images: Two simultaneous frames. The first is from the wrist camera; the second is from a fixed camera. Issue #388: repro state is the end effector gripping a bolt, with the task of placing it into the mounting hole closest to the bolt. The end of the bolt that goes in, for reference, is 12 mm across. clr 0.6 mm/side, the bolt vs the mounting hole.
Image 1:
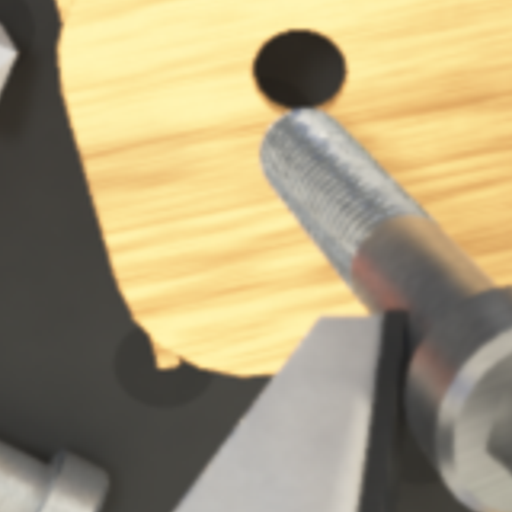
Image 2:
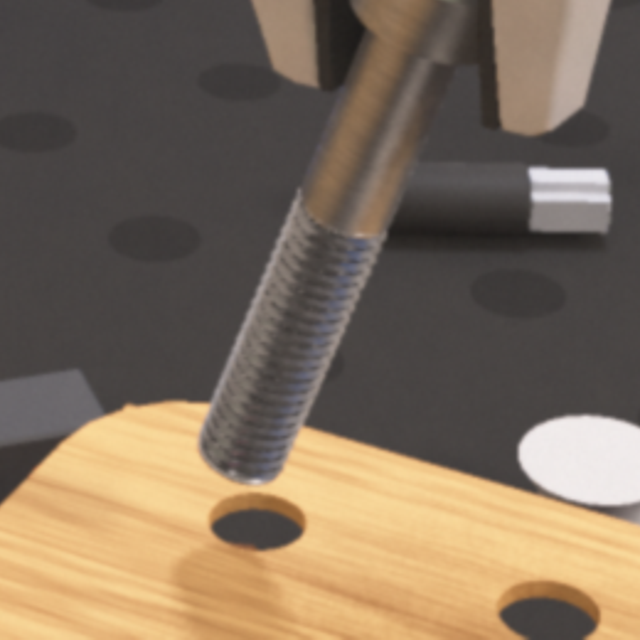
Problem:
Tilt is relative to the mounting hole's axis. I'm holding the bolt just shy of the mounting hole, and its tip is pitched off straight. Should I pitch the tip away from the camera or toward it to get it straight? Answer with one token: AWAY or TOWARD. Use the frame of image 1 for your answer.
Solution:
TOWARD

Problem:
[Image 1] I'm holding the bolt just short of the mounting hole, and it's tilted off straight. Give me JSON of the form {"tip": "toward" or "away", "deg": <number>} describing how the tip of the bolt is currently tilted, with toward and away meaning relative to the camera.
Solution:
{"tip": "away", "deg": 6}

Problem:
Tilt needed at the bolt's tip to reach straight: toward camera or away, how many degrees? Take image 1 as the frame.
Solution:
Toward, 6°

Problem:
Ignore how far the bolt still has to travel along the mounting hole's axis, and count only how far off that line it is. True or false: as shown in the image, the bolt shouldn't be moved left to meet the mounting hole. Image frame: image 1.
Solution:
False

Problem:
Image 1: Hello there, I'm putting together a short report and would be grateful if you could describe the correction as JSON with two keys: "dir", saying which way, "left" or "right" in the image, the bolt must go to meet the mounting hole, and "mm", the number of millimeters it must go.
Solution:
{"dir": "left", "mm": 0.8}

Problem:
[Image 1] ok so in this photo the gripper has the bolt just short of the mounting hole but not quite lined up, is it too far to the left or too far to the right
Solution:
too far to the right

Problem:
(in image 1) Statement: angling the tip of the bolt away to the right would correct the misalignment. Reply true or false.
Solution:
true

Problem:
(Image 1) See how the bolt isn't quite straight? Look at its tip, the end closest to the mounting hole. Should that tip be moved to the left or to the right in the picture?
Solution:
Right

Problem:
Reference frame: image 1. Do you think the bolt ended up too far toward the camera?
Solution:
No

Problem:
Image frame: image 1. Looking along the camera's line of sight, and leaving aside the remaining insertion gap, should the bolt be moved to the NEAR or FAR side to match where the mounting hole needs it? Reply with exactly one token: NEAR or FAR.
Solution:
NEAR
